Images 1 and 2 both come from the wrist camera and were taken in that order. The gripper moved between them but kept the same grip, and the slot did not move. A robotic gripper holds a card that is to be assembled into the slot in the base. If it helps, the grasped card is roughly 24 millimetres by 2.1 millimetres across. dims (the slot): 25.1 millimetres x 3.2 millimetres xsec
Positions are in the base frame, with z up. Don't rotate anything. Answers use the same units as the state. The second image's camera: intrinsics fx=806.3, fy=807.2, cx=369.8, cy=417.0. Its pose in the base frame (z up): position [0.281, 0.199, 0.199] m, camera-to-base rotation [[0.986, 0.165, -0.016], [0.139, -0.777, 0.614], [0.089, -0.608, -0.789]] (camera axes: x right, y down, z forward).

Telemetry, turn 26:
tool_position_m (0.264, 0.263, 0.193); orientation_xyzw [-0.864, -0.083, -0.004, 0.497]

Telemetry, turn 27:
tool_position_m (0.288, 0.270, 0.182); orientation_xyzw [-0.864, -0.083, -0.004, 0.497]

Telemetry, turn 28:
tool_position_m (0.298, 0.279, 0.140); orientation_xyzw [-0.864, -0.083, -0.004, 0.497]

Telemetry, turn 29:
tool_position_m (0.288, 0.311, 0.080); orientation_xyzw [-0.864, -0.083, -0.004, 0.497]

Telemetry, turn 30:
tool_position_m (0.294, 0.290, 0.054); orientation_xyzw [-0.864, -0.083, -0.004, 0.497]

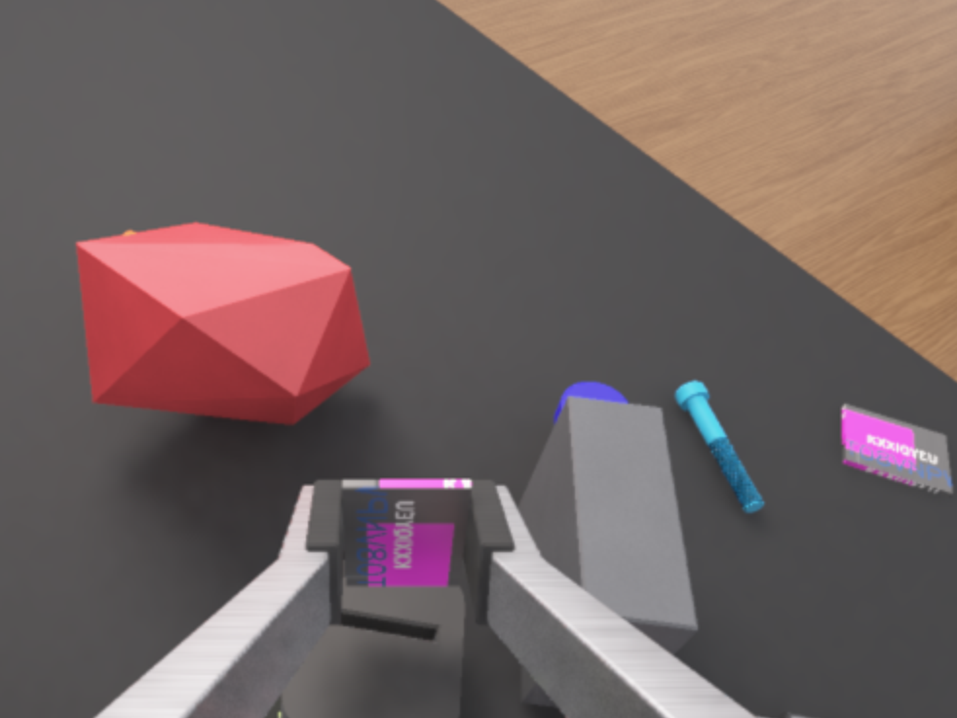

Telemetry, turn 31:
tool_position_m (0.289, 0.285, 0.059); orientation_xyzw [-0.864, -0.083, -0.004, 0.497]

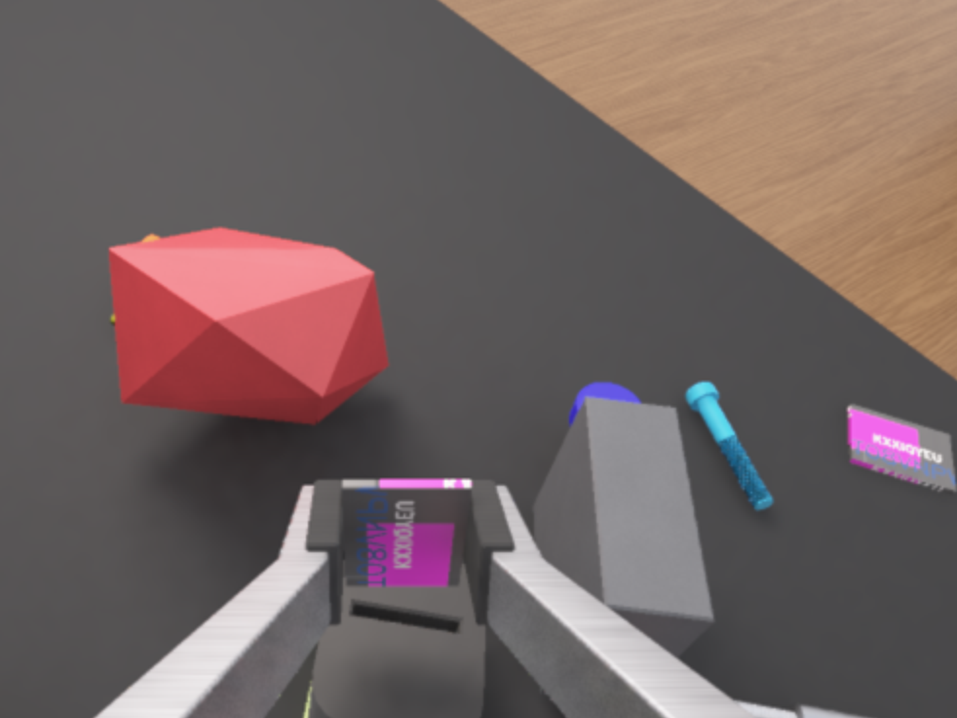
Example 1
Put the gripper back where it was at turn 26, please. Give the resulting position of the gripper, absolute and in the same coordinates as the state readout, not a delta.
(0.264, 0.263, 0.193)
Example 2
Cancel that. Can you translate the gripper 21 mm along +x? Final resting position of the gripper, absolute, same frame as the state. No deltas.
(0.310, 0.285, 0.059)
